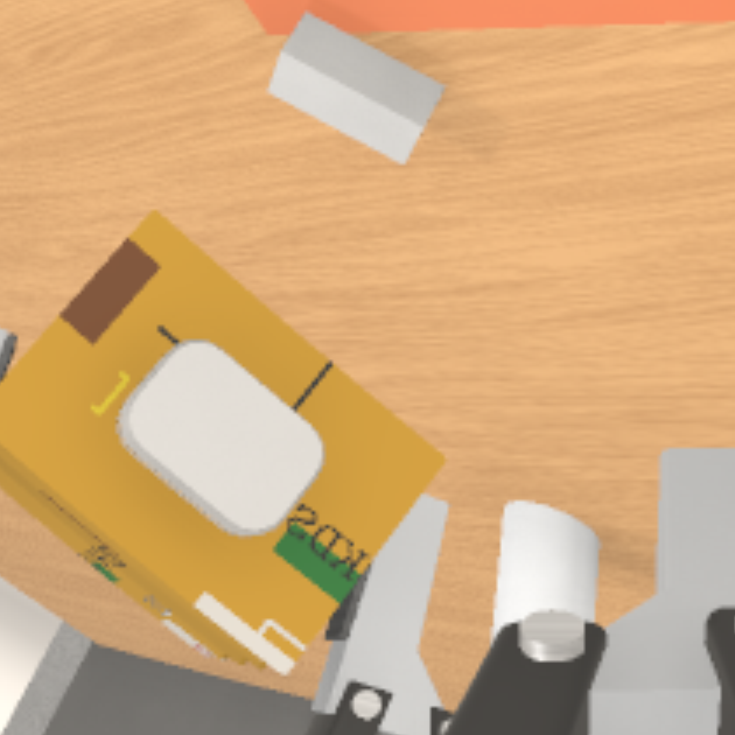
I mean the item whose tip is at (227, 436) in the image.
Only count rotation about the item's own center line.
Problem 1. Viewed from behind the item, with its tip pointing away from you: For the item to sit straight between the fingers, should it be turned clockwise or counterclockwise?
Clockwise
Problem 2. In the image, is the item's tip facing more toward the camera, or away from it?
Toward
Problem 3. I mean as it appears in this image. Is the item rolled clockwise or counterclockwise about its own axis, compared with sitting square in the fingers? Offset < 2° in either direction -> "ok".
Clockwise
